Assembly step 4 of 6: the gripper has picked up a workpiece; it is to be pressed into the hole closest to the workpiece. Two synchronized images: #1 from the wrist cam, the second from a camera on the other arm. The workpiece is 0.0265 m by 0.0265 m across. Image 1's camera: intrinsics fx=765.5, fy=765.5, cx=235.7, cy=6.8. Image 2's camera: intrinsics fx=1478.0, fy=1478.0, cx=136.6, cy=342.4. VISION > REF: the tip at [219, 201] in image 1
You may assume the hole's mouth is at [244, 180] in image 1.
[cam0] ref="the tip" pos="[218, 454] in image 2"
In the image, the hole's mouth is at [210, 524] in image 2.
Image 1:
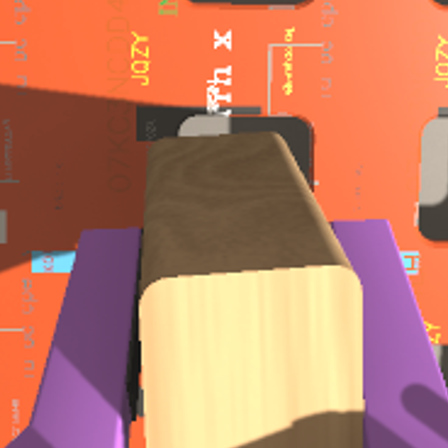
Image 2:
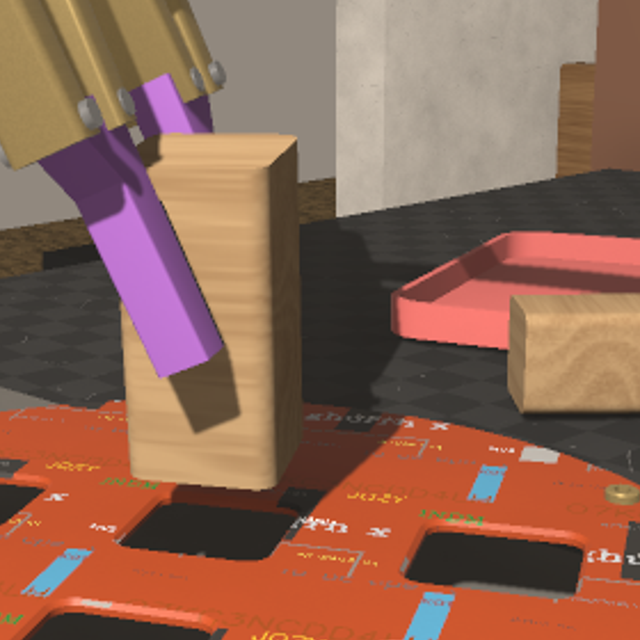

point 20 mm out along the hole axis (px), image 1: [246, 220]
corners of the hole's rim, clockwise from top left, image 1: [178, 116], [311, 117], [307, 243], [178, 242]
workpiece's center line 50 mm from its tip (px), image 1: [249, 350]
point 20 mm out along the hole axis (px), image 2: [208, 417]
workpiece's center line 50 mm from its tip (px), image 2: [207, 181]
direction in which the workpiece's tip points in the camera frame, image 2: [0.05, 0.94, 0.33]
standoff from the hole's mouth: 11.5 mm
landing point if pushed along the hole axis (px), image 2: [219, 514]
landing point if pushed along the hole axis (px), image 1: [219, 180]

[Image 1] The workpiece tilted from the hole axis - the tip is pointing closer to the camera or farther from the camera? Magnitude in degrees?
0°

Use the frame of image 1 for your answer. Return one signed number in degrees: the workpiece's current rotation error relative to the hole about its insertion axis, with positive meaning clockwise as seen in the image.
-2

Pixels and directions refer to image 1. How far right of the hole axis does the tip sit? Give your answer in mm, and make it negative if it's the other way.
-5.0

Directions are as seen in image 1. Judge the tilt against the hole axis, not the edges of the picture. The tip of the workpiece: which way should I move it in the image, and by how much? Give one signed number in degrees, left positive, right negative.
-5°

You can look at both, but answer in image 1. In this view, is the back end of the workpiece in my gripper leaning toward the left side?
No
